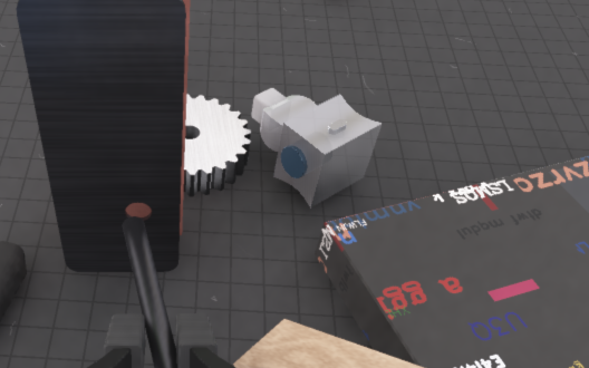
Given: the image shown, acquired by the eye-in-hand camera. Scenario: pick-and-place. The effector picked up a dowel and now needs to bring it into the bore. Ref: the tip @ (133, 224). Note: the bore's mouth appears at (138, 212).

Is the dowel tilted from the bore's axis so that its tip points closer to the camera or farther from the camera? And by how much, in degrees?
farther, 1°
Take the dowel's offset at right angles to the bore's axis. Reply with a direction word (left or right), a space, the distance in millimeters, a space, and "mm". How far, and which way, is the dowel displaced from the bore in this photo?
left 1.6 mm
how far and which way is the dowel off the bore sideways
1.6 mm left
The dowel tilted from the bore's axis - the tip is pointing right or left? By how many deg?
left, 11°
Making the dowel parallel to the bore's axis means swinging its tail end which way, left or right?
left
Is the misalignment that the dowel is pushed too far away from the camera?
No
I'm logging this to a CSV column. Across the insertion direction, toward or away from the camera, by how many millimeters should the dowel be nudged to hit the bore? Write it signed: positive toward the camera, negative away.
-2.4
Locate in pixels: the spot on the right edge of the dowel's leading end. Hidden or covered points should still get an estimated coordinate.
(143, 223)
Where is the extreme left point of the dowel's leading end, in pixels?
(122, 225)
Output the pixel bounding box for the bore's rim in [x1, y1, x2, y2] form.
[125, 202, 151, 221]
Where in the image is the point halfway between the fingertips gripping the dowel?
(160, 331)
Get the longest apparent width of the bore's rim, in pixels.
26 px
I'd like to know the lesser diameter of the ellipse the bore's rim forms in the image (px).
19 px
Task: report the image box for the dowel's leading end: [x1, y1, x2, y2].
[122, 216, 143, 232]
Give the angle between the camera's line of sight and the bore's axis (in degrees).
46°
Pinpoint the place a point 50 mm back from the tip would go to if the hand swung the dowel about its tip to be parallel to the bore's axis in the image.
(129, 364)
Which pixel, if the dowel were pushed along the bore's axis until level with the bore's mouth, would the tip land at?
(133, 206)
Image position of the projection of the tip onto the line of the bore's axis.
(138, 229)
